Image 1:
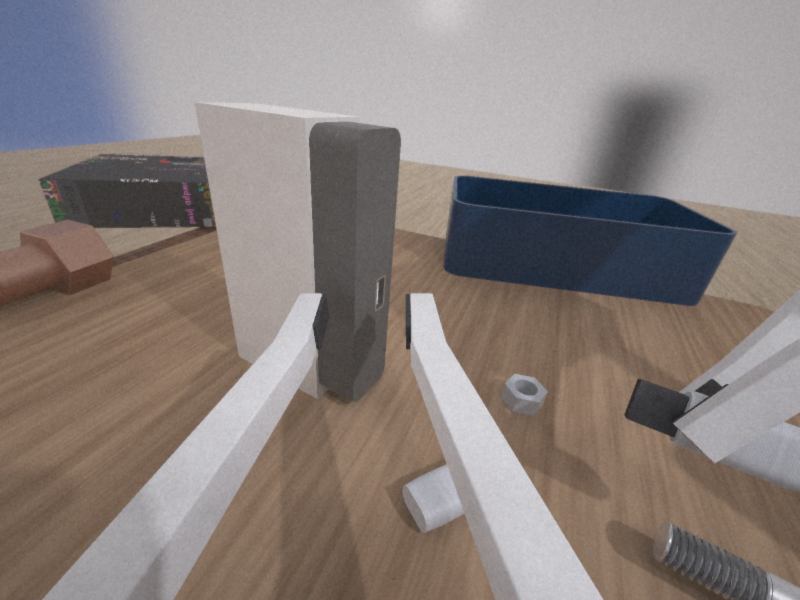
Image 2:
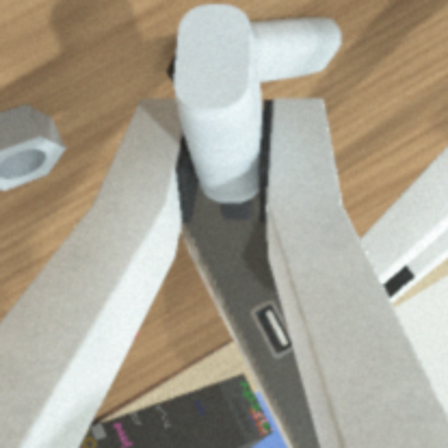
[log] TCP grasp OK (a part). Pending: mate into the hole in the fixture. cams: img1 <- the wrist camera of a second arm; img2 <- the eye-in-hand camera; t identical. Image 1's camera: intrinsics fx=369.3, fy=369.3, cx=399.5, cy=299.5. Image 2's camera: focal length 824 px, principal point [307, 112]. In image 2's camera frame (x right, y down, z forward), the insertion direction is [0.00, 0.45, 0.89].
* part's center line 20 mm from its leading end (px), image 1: [714, 428]
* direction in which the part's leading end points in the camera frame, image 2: [0.00, 0.45, 0.89]
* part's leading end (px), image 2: [238, 185]
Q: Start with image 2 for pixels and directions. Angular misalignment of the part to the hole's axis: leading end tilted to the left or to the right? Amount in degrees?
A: 0°
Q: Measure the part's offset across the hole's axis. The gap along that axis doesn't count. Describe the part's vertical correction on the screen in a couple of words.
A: Move it down
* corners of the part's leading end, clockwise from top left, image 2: [226, 151], [253, 151], [251, 220], [223, 220]
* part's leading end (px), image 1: [632, 398]
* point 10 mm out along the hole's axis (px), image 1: [402, 301]
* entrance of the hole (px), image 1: [380, 293]
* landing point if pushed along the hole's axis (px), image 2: [264, 313]
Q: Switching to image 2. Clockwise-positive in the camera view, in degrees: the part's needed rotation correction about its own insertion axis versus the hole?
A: -29°
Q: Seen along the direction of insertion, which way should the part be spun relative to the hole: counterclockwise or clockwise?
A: It should be spun counterclockwise.
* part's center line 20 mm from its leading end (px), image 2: [228, 132]
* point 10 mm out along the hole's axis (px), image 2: [272, 319]
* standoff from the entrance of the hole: 87.5 mm
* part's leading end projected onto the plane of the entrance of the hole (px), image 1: [379, 303]
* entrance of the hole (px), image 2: [273, 328]
